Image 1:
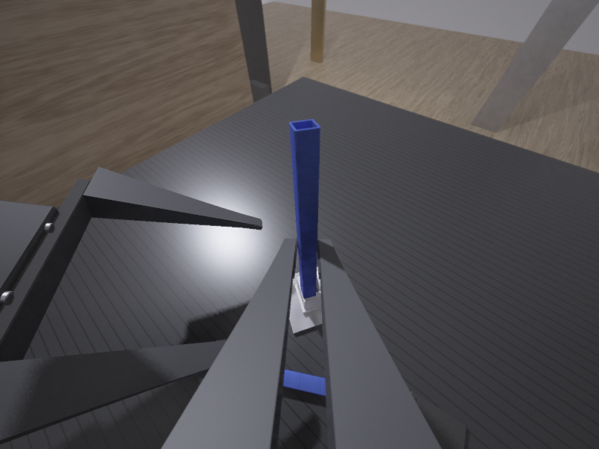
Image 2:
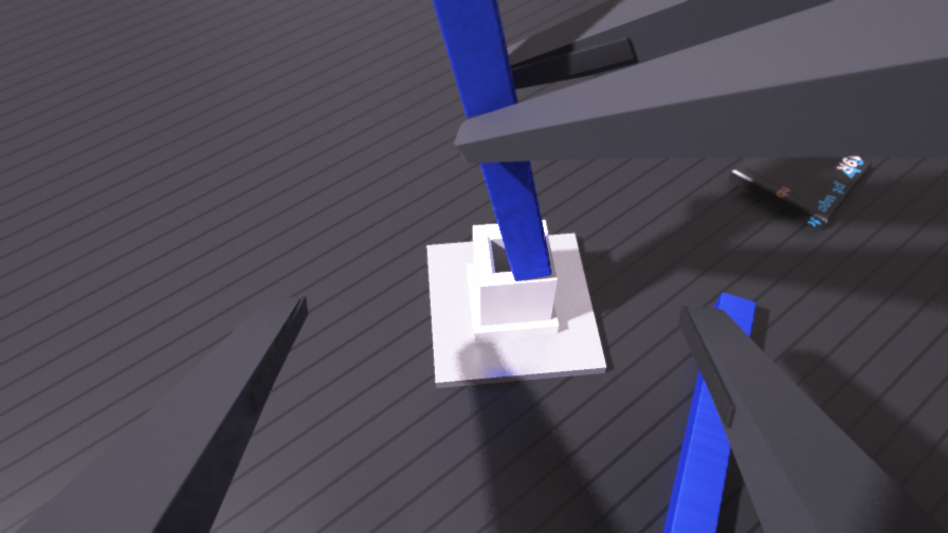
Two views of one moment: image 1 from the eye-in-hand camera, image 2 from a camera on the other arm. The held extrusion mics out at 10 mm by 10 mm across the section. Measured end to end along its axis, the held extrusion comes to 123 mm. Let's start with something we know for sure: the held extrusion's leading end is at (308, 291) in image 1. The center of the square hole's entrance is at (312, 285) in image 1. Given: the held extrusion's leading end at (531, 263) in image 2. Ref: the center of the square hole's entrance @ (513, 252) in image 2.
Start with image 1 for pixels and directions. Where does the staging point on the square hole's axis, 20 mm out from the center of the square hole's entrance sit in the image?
(313, 275)

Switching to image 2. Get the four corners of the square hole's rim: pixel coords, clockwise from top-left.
(490, 237), (531, 233), (537, 267), (495, 270)

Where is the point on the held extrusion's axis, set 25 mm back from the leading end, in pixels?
(515, 201)

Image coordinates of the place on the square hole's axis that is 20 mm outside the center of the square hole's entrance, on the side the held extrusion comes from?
(516, 203)

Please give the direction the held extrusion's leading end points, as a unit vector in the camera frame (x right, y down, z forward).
[0.22, 0.59, 0.78]

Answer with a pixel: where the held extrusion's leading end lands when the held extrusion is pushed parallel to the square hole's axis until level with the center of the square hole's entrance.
(530, 266)

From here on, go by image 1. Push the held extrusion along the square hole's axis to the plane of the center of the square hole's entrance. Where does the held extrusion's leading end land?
(308, 292)

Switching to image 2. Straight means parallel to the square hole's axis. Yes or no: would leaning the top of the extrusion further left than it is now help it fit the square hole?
no

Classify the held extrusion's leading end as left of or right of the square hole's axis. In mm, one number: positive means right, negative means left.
5

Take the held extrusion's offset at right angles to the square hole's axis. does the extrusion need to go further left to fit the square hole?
yes

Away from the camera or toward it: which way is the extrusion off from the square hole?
toward

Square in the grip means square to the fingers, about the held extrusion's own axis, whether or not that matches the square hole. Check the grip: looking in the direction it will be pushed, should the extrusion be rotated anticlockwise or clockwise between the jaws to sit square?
It should be rotated clockwise between the jaws.
